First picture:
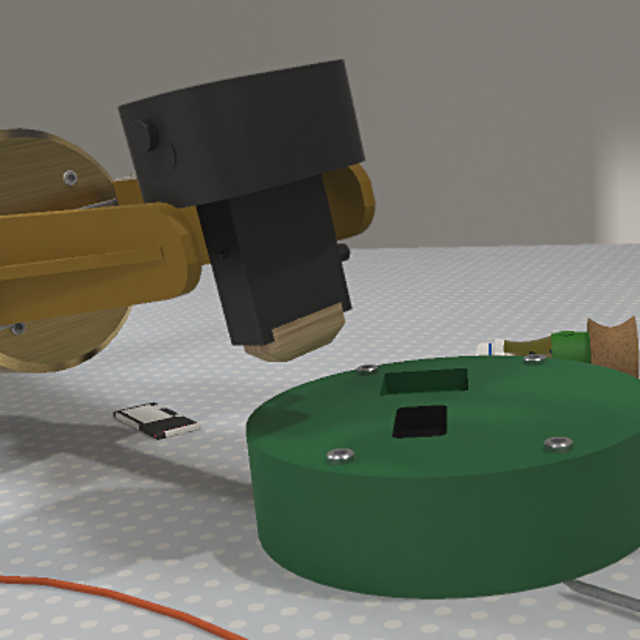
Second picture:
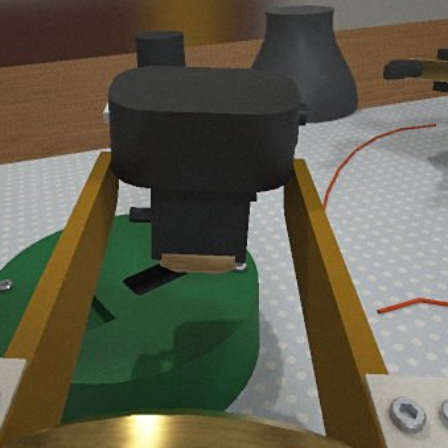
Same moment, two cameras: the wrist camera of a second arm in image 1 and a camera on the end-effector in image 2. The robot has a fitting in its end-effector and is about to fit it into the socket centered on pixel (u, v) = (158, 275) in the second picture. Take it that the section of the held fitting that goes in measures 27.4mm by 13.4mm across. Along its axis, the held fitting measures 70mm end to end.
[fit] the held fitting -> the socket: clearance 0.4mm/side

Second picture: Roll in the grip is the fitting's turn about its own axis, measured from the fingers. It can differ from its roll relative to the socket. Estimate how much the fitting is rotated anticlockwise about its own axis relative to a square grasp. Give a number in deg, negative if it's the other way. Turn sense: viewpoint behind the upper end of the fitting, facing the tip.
0.0

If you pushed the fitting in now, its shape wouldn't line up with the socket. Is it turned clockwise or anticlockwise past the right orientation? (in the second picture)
It's turned clockwise past it.

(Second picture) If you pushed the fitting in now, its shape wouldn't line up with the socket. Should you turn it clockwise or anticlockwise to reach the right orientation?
Turn it anticlockwise.

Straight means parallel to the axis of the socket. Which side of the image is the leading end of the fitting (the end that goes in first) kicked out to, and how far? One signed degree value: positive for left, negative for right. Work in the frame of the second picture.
3.9°

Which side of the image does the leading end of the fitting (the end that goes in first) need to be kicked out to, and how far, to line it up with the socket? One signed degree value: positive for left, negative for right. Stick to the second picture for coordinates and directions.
-3.9°

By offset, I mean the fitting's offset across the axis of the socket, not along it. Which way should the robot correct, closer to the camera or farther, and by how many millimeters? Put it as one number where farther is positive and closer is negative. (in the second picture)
+26 mm

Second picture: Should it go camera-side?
No.

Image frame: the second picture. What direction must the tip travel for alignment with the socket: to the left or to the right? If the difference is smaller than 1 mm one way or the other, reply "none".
Left

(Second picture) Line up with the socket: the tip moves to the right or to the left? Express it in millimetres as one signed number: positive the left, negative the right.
16

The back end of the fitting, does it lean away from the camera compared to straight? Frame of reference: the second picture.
No

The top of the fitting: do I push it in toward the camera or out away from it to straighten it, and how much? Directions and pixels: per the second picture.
Out away from the camera, 6.6 degrees
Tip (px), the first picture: [299, 351]
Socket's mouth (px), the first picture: [420, 420]
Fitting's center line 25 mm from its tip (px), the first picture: [277, 259]
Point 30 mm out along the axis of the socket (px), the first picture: [412, 311]
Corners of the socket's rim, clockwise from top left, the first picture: [397, 407], [447, 404], [446, 435], [391, 438]
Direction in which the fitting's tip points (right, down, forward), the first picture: [0.21, 0.94, 0.28]
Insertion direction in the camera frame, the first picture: [0.08, 0.95, 0.29]
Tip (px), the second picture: [198, 264]
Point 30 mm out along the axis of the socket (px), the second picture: [152, 212]
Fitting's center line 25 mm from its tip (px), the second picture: [200, 208]
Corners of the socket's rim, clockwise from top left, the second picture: [120, 280], [176, 255], [195, 270], [138, 296]
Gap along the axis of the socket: 21 mm
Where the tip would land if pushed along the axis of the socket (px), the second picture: [201, 311]
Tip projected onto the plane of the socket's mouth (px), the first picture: [307, 427]

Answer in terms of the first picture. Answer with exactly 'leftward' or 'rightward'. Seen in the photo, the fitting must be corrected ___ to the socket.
rightward
